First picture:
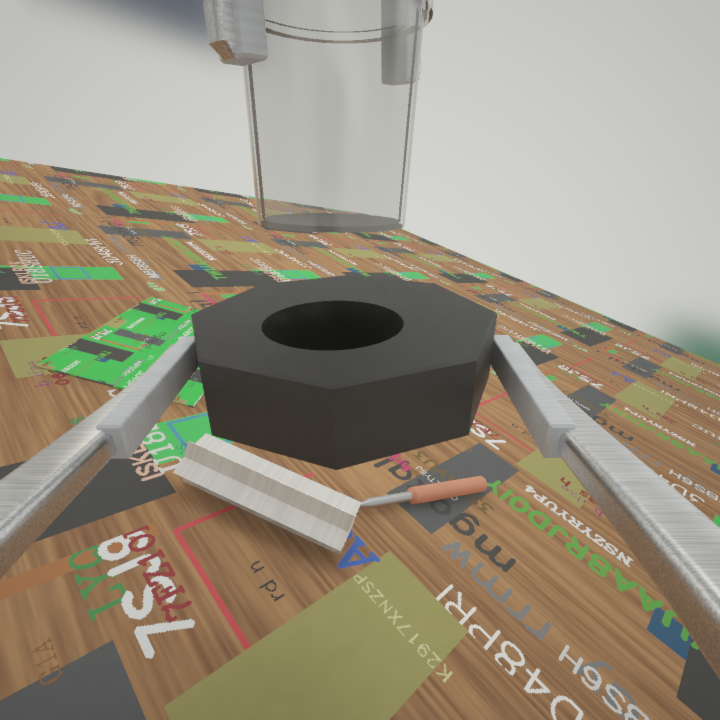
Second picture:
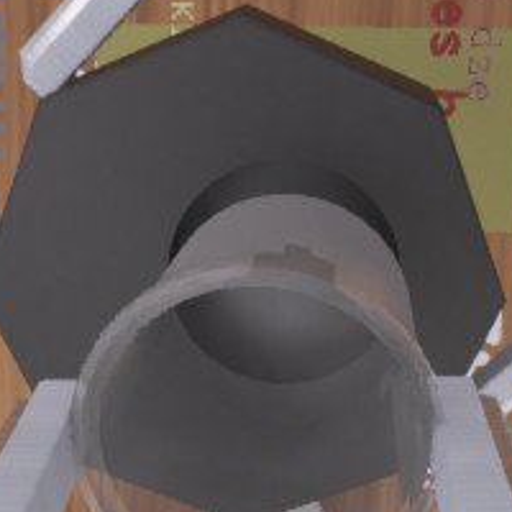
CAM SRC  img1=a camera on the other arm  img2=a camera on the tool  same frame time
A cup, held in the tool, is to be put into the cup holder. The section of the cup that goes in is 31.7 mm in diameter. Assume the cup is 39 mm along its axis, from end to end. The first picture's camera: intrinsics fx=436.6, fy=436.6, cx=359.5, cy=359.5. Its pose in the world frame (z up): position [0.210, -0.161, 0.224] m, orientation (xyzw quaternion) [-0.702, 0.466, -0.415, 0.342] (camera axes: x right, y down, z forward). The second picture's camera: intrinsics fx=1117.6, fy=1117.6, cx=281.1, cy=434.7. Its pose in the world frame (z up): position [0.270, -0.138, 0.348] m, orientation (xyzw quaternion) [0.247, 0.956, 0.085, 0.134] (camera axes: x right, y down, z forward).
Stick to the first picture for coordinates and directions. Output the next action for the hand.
Tilt the cup's back end 2 degrees to the left and 2 degrees nearer to the camera, pivoting on its leading end. Move the cup 2 mm further from the camera. Then push it straight in.
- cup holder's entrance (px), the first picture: (333, 321)
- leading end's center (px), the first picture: (332, 223)
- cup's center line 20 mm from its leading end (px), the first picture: (331, 119)
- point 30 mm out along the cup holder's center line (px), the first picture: (328, 191)
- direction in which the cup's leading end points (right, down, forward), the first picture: [-0.02, 0.92, 0.39]
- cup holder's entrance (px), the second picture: (283, 276)
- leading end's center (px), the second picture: (286, 316)
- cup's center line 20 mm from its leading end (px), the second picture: (273, 375)
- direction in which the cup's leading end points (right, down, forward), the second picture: [0.08, -0.43, 0.90]
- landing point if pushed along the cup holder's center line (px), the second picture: (290, 263)
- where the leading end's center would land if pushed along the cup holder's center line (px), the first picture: (335, 325)

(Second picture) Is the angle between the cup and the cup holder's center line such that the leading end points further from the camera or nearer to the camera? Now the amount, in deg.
0 degrees
